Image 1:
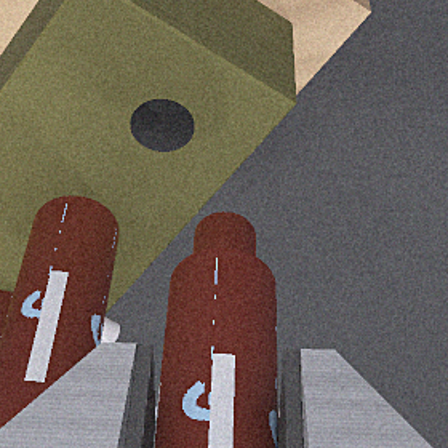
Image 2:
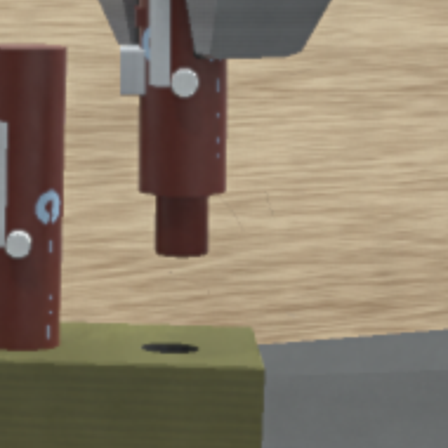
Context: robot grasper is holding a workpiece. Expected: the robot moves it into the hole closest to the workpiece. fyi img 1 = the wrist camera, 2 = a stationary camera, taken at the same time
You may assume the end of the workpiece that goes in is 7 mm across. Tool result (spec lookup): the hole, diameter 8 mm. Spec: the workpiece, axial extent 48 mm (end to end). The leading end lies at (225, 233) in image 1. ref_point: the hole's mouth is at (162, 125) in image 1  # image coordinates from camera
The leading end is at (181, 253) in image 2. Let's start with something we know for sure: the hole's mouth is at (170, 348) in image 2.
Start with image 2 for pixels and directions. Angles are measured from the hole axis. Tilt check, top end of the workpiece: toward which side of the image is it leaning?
Left
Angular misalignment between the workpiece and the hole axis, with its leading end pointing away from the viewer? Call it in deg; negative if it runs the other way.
1.0
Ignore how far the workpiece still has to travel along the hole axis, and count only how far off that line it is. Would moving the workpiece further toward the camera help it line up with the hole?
No
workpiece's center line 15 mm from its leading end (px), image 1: (220, 335)
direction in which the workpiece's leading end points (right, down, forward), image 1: [0.03, -0.57, 0.82]
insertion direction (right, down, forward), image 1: [0.03, -0.54, 0.84]
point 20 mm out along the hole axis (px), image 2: (175, 201)
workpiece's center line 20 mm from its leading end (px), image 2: (182, 99)
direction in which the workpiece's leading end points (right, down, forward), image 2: [0.01, 0.98, 0.21]
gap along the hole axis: 1.43 cm
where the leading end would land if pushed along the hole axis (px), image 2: (177, 361)
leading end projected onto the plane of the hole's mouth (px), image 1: (228, 157)
